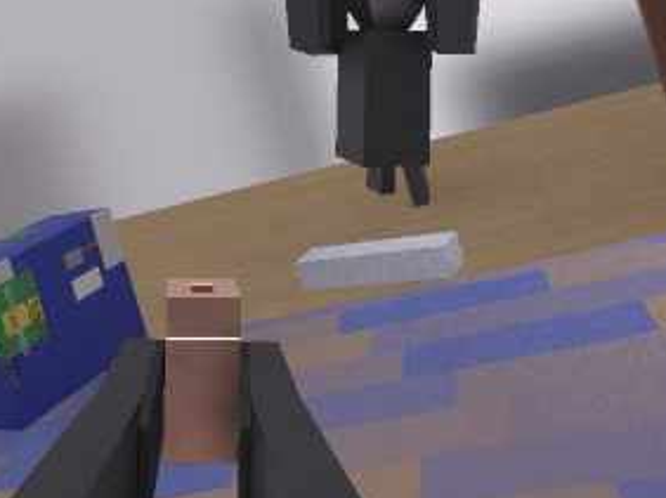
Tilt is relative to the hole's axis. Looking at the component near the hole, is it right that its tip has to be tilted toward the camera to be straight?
Yes
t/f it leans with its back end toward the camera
true
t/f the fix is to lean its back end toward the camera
false
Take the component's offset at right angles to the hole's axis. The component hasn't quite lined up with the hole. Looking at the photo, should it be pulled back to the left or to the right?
It should be pulled back to the left.
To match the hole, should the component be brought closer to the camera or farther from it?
Closer
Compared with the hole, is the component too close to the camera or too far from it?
Too far
